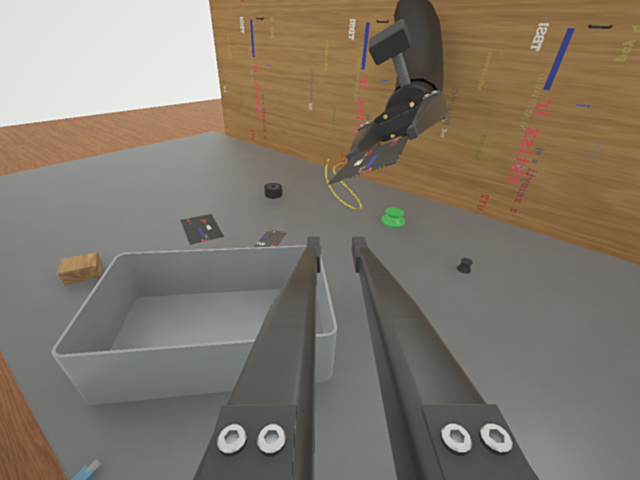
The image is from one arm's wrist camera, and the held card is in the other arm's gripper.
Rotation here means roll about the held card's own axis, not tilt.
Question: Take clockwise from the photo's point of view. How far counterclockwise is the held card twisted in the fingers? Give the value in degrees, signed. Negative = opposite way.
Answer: -3.2
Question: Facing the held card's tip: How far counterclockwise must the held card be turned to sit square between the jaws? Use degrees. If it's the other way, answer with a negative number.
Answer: 3.2
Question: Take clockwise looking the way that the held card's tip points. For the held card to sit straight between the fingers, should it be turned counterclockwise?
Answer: No
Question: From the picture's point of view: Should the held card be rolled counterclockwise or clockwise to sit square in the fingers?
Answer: Counterclockwise
